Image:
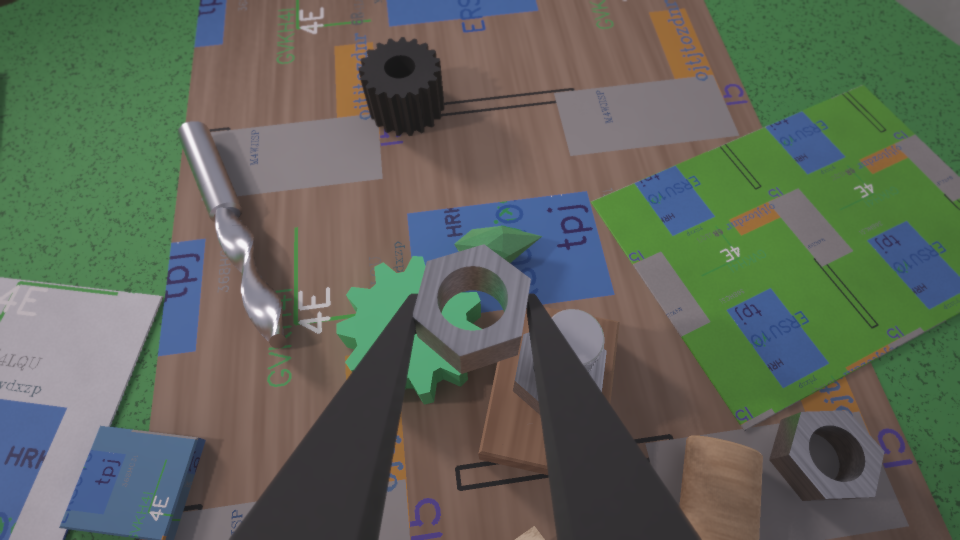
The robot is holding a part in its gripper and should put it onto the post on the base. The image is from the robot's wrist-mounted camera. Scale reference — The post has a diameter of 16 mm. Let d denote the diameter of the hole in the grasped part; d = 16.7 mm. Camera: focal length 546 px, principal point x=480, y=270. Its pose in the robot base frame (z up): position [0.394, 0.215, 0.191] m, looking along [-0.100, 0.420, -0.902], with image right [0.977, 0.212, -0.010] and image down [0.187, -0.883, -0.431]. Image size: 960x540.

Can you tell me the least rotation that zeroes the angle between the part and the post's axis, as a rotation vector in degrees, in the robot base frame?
[3, 0, 0]
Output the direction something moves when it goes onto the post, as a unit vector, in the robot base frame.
[0.00, 0.00, -1.00]
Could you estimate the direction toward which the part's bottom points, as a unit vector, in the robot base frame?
[-0.01, -0.04, -1.00]
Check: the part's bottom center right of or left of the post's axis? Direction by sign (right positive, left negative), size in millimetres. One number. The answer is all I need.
-26.3
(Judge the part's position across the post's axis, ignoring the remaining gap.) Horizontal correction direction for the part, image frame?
right
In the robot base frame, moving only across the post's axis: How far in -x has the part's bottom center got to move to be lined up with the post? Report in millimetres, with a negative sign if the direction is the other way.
-26.3
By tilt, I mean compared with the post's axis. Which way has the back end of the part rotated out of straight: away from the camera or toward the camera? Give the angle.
Away from the camera, 3°
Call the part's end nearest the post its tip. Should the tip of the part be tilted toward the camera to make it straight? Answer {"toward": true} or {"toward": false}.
{"toward": false}
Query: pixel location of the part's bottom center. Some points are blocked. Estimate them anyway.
x=472, y=319
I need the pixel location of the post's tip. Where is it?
x=574, y=336
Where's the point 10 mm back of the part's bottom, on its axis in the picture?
x=472, y=303
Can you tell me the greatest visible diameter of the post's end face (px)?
58 px
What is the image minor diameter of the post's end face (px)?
53 px
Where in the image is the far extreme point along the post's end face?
x=578, y=310
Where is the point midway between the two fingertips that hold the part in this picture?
x=472, y=300
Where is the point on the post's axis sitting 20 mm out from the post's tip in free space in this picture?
x=587, y=307
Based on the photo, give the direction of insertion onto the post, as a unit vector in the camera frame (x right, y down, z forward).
[0.01, 0.43, 0.90]
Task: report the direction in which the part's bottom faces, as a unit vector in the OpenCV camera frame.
[-0.01, 0.47, 0.88]
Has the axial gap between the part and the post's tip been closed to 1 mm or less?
Yes
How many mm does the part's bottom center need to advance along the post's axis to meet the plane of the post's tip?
0.8 mm
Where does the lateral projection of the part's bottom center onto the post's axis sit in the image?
x=574, y=335
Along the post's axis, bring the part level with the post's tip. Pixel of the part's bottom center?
x=472, y=320
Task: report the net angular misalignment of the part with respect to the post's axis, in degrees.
3°
